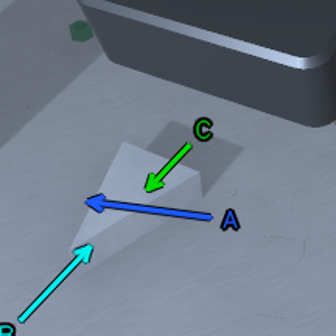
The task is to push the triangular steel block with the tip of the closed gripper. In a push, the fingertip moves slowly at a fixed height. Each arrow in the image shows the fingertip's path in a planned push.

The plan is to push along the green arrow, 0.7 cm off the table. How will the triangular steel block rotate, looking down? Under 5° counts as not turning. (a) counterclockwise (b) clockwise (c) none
c
